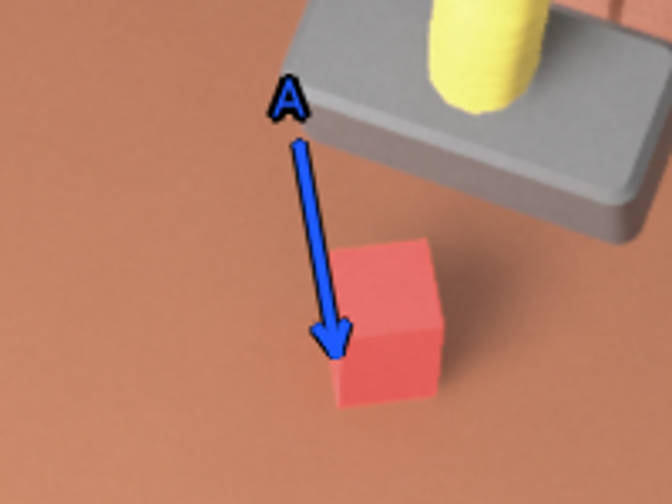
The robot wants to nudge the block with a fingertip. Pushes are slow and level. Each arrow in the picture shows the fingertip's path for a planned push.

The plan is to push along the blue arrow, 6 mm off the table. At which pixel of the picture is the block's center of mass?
(381, 325)

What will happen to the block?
It slides, and turns counterclockwise by about 50° (seen from above).
